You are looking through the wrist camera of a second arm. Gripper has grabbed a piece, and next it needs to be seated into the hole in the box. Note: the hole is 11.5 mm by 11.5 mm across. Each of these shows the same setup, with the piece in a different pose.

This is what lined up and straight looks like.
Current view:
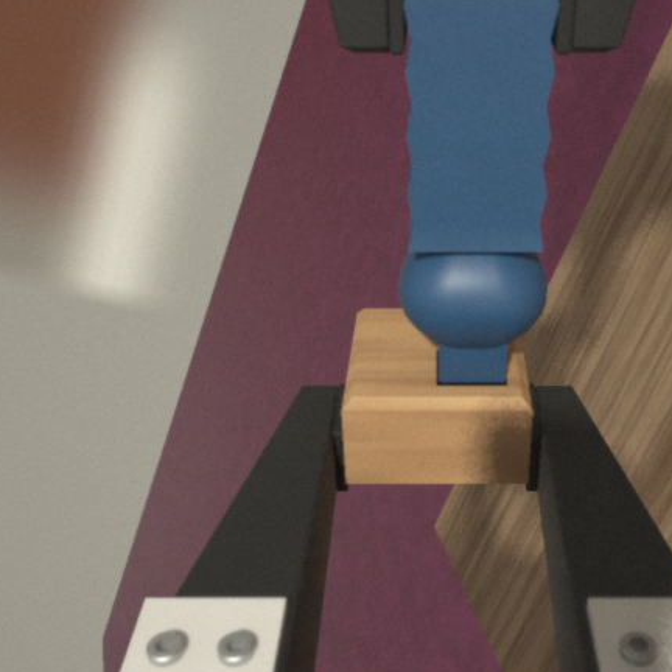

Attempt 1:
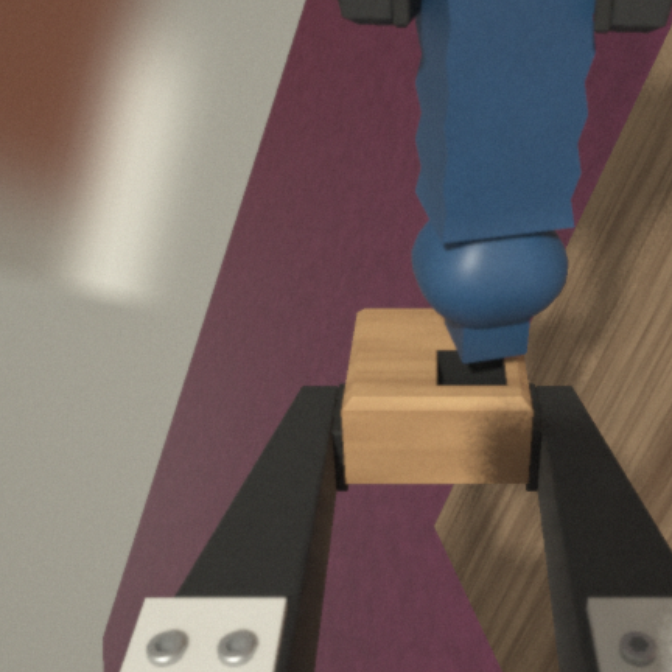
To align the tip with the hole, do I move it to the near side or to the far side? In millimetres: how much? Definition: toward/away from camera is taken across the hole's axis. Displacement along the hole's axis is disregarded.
0.2 mm to the near side
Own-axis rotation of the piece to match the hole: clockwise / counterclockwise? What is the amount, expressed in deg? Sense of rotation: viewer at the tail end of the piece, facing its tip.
15 deg clockwise

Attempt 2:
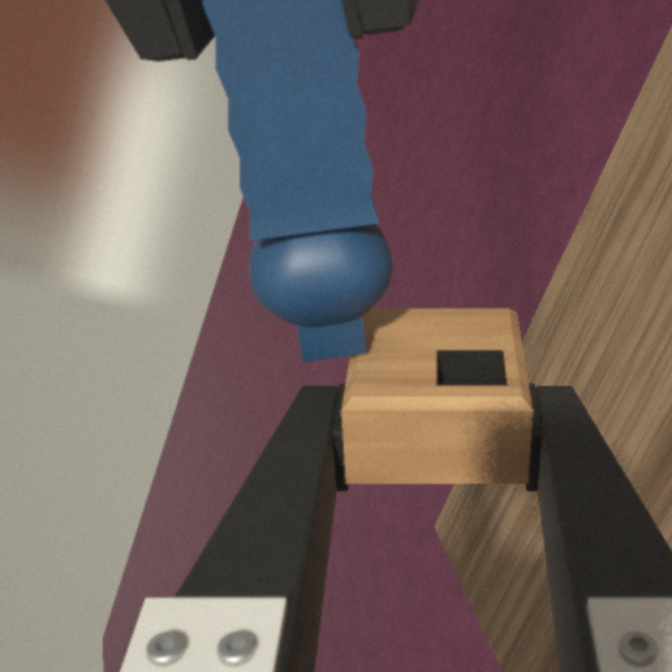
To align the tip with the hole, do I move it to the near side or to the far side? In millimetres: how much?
8.2 mm to the near side
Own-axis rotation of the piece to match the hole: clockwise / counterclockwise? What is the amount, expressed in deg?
9 deg clockwise

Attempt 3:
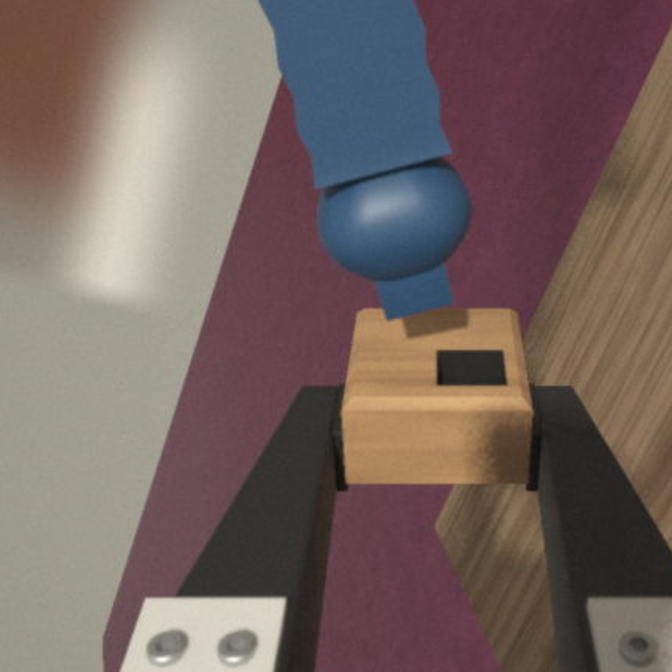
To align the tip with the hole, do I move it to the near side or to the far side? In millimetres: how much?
0.1 mm to the far side
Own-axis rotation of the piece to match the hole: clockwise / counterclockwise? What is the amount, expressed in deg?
9 deg clockwise

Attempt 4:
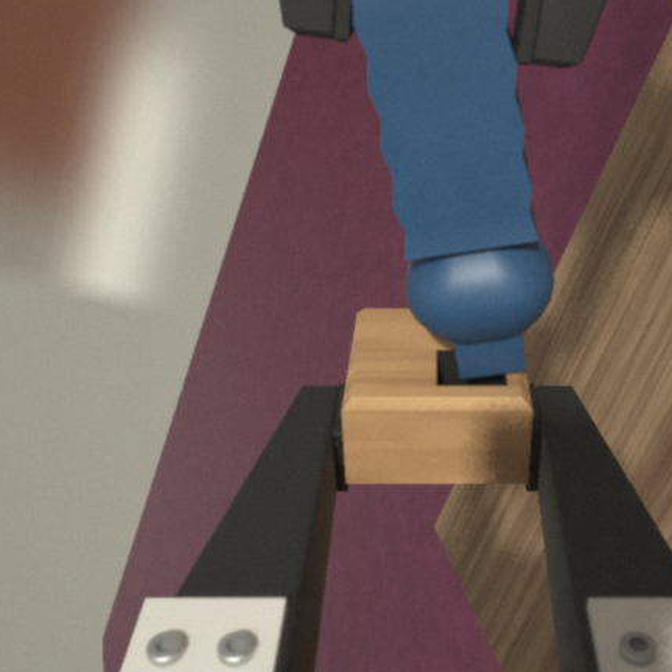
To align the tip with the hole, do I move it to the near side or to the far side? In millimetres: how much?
1.1 mm to the near side
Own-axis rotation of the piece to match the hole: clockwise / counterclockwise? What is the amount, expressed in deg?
1 deg counterclockwise

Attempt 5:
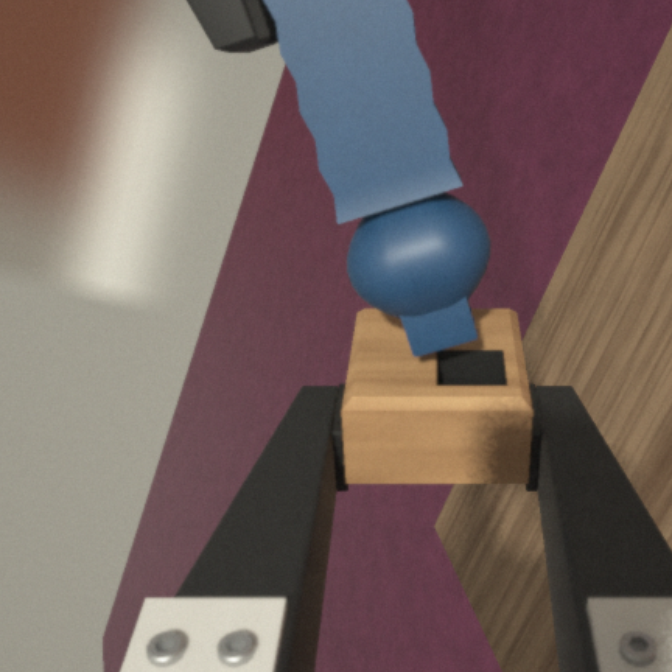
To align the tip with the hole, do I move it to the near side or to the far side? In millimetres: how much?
1.2 mm to the near side
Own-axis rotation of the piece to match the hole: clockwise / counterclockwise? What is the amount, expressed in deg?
3 deg clockwise

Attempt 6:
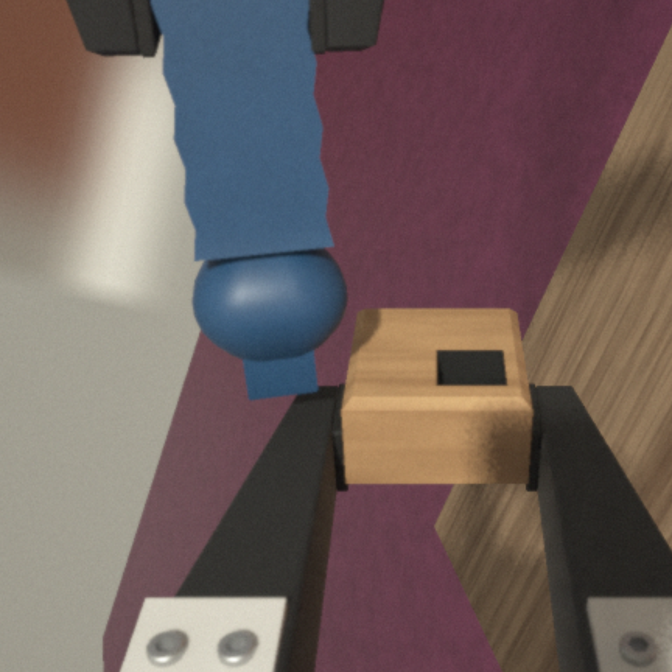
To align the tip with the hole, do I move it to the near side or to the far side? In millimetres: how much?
3.6 mm to the far side
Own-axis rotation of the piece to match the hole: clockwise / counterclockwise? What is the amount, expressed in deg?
12 deg clockwise

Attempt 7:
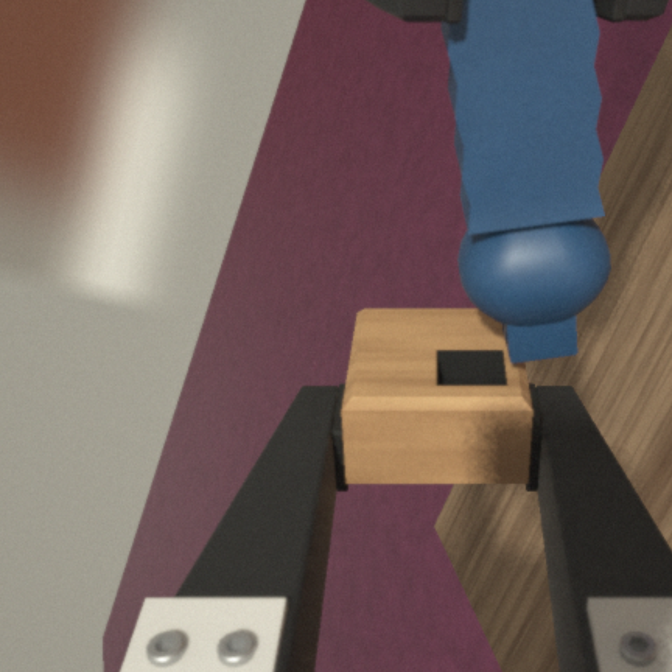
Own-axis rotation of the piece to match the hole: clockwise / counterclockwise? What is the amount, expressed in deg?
3 deg clockwise
